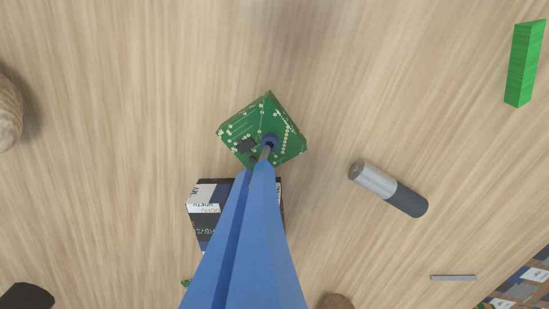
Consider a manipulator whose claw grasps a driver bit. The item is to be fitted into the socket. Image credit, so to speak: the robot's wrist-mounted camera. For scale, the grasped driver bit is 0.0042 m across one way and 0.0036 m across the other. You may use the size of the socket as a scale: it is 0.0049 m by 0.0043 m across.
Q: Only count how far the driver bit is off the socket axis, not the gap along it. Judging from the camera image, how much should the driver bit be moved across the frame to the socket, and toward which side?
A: 0.9 mm toward the right
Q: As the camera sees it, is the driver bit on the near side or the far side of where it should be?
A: the far side
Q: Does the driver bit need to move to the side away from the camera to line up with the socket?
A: No
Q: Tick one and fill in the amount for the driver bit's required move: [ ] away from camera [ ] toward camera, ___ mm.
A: Toward camera, 1.6 mm
